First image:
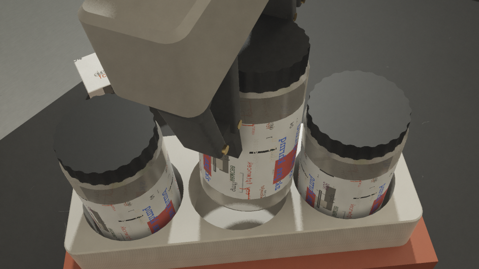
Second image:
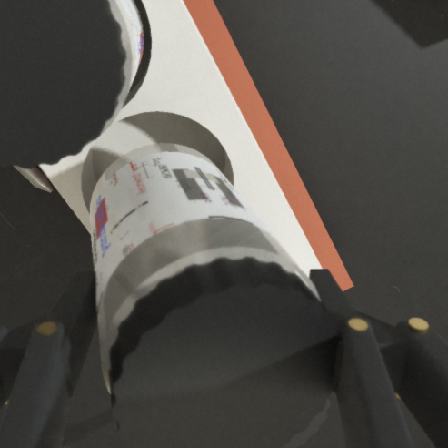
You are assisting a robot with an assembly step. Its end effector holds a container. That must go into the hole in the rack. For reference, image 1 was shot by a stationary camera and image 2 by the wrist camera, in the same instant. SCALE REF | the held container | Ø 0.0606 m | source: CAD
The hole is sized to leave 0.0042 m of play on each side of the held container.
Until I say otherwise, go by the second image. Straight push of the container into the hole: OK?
No. Swing the container's rear end 10 degrees to the left, pivoting on its leading end. Move the container 5.7 mm toward the viewer. Then guide it straight in.
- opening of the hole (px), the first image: (238, 183)
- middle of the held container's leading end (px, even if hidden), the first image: (246, 176)
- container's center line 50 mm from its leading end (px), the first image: (249, 119)
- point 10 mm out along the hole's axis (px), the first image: (237, 176)
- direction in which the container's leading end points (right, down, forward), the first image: [-0.03, 0.73, 0.69]
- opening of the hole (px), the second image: (158, 187)
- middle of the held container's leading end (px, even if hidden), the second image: (161, 209)
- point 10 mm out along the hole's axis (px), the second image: (158, 195)
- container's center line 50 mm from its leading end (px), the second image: (185, 268)
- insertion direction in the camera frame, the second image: [-0.09, -0.40, 0.91]
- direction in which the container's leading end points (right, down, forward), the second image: [-0.26, -0.39, 0.88]
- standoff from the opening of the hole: 11.6 mm
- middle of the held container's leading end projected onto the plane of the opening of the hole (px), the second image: (161, 198)
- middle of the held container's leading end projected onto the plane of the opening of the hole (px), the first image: (246, 185)
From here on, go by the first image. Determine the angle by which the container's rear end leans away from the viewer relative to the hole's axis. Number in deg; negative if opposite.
9
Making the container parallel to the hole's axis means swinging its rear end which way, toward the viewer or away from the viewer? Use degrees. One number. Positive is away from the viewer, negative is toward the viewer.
-9
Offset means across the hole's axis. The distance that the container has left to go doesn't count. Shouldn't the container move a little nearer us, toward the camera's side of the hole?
No
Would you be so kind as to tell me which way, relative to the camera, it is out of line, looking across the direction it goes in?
Toward the camera
